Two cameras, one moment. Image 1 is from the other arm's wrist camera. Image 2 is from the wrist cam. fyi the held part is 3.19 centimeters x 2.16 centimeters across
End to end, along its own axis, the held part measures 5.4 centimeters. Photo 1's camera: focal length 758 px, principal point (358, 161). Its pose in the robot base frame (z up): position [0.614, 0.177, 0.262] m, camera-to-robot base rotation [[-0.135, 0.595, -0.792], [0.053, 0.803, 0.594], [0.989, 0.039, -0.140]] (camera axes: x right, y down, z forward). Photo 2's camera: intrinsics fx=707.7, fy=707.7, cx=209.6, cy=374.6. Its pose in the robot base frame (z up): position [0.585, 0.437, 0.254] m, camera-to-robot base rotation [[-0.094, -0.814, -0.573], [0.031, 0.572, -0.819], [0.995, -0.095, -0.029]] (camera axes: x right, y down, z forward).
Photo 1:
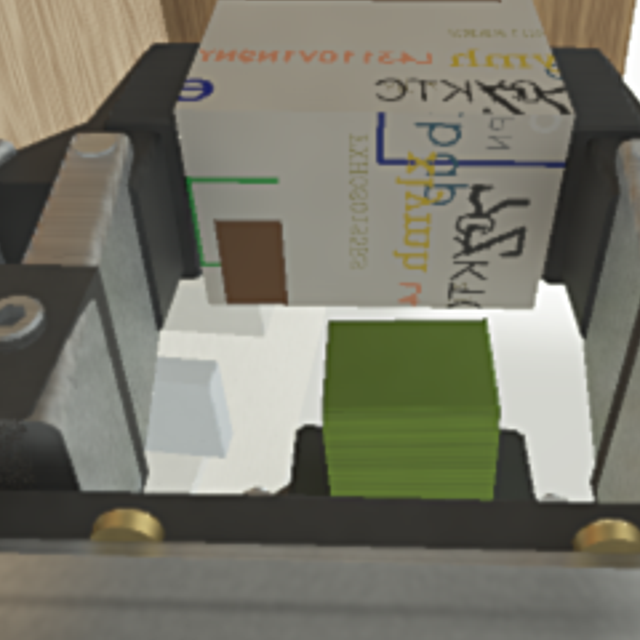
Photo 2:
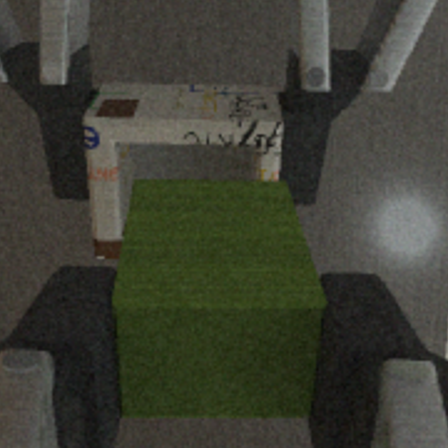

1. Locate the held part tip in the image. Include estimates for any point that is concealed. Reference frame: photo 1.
(408, 360)
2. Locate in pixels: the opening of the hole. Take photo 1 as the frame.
(377, 232)
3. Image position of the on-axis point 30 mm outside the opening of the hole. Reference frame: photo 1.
(374, 348)
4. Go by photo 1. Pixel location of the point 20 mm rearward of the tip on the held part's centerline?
(409, 424)
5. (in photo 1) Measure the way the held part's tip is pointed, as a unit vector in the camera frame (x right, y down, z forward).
[-0.05, -0.81, -0.59]
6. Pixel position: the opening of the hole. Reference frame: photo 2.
(186, 194)
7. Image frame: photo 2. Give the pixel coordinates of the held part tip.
(209, 227)
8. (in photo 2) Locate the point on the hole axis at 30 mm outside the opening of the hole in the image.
(179, 244)
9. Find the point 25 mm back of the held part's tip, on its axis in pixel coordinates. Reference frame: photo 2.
(212, 279)
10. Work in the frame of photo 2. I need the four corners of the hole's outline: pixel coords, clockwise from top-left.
(114, 143), (258, 147), (252, 241), (120, 238)
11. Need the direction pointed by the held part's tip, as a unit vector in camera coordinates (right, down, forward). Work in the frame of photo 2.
[-0.03, -0.57, 0.82]
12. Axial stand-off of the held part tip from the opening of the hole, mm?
28.8 mm
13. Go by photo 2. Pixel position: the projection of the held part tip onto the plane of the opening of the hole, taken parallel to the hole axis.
(211, 180)
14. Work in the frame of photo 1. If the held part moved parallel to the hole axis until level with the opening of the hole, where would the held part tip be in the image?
(415, 248)
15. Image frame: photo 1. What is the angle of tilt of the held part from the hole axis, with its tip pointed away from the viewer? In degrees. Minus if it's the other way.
1
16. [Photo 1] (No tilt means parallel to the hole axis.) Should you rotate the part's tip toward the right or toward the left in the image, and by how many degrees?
Toward the right, 3°
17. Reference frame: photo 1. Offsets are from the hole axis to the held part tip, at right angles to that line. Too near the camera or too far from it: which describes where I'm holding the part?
Too near the camera.
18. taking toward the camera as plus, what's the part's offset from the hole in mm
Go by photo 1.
+3.5 mm
